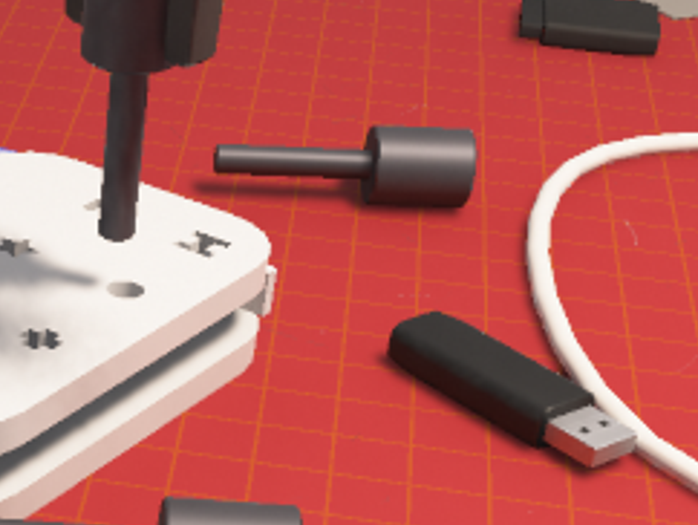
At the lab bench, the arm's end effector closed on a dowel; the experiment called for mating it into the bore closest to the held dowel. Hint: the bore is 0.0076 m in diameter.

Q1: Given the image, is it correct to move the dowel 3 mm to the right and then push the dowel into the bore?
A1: No. Swing the dowel's top 2 deg further from the camera, pivoting on its lower end. Then make that move, and push it straight in.
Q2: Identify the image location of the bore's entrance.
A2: (125, 289)
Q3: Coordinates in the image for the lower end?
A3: (116, 234)
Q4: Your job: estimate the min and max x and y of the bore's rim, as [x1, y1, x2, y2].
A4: [105, 280, 144, 298]
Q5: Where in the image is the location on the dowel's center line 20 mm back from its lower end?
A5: (124, 138)
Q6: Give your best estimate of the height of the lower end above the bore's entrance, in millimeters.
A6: 11
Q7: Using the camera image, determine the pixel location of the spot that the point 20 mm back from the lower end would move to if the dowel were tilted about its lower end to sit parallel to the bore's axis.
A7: (126, 136)
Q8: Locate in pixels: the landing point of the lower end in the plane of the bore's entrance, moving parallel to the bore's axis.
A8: (110, 288)
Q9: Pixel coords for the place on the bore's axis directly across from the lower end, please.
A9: (131, 236)
